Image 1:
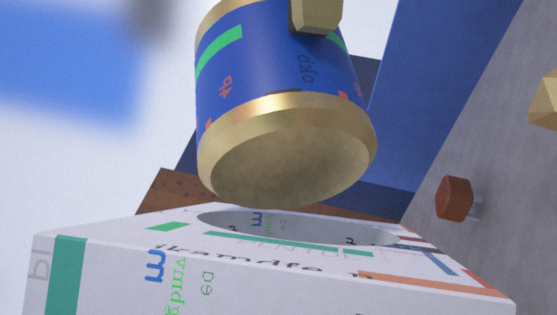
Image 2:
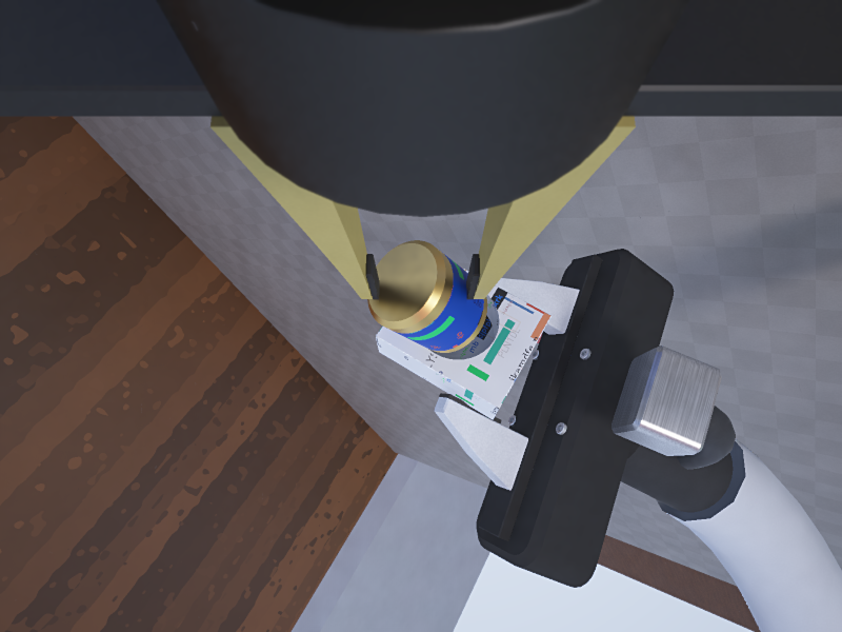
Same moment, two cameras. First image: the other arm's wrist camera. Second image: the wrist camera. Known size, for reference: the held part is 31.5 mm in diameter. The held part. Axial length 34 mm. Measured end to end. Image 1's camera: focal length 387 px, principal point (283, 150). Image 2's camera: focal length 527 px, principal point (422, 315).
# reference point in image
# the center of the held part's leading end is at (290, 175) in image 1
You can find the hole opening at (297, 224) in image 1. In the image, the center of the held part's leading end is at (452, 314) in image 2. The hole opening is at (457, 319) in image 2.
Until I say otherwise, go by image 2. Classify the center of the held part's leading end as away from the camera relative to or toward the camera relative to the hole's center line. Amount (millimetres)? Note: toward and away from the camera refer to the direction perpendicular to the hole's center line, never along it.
toward, 1.5 mm
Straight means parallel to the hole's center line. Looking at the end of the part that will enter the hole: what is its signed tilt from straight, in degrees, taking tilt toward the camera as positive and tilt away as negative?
-6.9°
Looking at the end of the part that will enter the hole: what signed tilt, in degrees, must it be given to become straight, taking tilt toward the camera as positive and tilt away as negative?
6.9°
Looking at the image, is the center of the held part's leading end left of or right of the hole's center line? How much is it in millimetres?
left, 2.1 mm
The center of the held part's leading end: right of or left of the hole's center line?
left
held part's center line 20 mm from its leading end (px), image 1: (275, 89)
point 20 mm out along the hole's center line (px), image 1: (309, 107)
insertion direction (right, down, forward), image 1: [-0.11, 0.99, -0.06]
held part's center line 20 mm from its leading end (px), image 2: (423, 295)
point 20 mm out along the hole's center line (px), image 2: (460, 298)
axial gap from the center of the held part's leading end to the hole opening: 8.2 mm
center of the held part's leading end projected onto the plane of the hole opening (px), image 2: (451, 322)
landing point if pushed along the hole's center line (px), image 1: (285, 222)
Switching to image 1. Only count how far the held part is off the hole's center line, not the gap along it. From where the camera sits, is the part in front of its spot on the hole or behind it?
behind
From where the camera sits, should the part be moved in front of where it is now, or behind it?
in front
